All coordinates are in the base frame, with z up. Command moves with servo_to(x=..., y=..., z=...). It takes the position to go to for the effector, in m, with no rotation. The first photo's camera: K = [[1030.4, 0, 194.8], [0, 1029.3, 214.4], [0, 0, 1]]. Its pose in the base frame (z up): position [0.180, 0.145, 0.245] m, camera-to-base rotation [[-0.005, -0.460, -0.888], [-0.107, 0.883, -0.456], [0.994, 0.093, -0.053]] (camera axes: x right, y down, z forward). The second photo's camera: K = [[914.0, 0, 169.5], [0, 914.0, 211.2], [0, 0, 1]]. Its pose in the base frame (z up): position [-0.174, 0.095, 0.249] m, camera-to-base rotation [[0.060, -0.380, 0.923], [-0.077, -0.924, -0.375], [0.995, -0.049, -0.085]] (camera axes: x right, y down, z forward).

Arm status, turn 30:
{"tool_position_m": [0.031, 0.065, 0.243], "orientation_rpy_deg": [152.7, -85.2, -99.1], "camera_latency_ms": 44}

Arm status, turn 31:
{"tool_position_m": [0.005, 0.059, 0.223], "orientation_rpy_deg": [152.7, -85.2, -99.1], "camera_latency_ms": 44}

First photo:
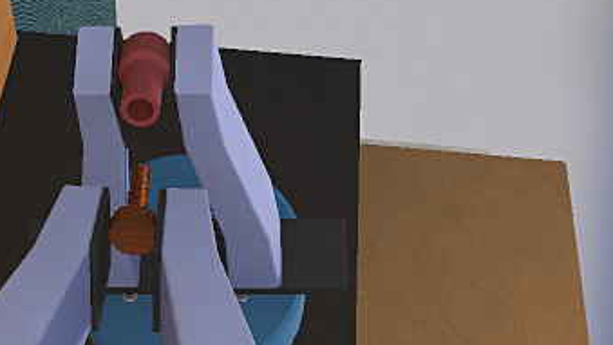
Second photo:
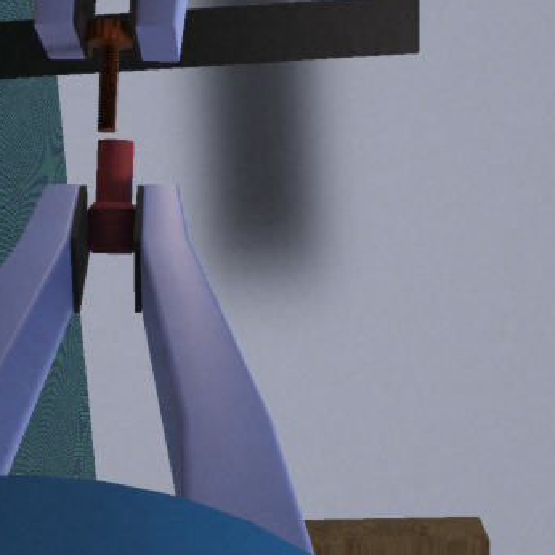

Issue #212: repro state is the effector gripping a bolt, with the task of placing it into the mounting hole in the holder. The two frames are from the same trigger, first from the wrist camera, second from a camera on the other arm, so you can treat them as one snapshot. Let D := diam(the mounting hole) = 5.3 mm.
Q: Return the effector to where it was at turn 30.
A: servo_to(x=0.031, y=0.065, z=0.243)
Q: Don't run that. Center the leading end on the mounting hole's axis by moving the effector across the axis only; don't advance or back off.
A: servo_to(x=0.018, y=0.053, z=0.223)
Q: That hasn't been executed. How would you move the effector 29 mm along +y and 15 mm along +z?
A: servo_to(x=0.005, y=0.088, z=0.238)
